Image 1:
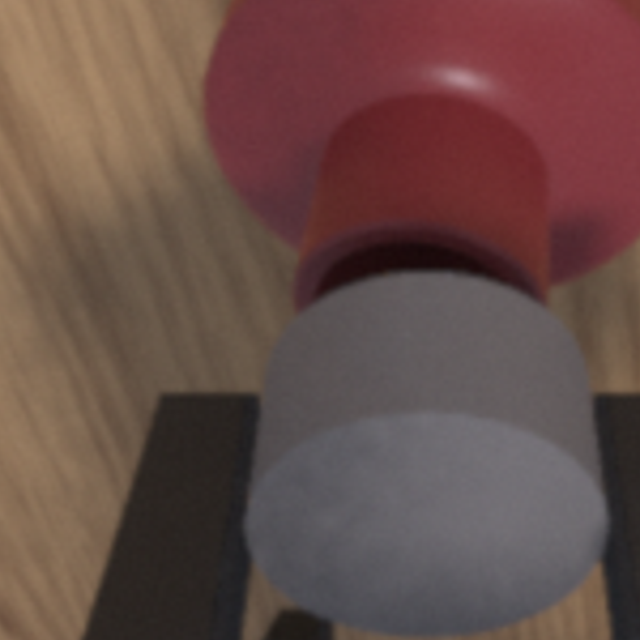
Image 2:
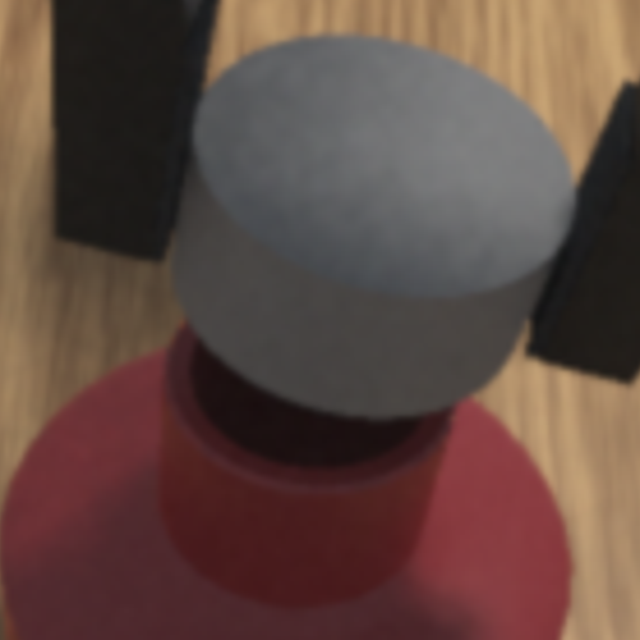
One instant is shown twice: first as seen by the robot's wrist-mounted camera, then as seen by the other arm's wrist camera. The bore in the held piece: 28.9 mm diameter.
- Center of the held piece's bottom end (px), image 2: [347, 285]
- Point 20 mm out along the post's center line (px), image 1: [395, 511]
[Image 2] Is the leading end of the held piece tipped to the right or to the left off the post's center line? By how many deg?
Left, 6°
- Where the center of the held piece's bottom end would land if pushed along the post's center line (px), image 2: [334, 359]
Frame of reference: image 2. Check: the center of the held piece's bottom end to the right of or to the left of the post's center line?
Right
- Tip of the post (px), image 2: [311, 374]
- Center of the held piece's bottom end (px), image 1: [426, 385]
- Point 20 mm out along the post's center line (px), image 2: [337, 205]
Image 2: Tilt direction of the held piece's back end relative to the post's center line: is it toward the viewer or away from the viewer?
Away
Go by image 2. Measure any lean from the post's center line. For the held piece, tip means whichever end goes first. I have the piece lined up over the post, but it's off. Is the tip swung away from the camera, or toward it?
Toward the camera.
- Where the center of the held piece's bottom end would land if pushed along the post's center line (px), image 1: [435, 301]
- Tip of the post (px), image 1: [418, 315]
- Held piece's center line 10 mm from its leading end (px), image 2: [374, 195]
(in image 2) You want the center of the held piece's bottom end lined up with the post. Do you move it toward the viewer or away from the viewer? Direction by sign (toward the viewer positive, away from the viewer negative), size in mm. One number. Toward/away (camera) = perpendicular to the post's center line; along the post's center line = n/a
2.4
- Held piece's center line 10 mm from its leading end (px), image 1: [426, 487]
